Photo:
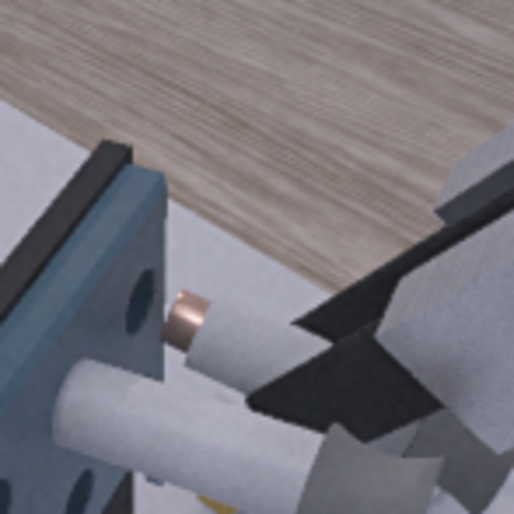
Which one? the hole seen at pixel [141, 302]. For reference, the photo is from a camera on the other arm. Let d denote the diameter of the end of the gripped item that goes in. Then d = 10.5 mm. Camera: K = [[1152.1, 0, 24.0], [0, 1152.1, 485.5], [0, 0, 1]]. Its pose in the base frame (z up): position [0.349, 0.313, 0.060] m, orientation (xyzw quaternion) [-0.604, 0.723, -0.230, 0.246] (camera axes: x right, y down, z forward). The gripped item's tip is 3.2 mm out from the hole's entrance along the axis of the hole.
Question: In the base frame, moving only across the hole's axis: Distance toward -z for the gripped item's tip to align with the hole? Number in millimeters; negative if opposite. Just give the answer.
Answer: -7

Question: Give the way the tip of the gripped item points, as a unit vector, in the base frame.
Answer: [0.57, 0.79, 0.23]

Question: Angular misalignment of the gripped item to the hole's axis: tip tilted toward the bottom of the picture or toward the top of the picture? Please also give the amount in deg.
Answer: 8° up

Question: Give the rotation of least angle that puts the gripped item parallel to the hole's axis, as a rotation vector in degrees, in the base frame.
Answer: [-10, 8, -1]

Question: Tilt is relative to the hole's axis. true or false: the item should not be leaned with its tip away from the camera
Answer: false

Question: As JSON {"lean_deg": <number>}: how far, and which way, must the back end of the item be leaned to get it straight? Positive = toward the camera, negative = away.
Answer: {"lean_deg": 10}

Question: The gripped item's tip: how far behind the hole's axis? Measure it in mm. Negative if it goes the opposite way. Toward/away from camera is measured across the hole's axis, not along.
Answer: 9

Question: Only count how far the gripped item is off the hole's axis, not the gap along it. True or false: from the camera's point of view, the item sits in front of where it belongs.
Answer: False
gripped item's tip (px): (171, 314)
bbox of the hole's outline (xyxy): [126, 269, 155, 335]
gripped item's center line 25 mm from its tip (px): (296, 373)
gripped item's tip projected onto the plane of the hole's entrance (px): (155, 310)
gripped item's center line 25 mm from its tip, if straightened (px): (302, 354)
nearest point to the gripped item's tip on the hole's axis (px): (157, 307)
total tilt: 13°
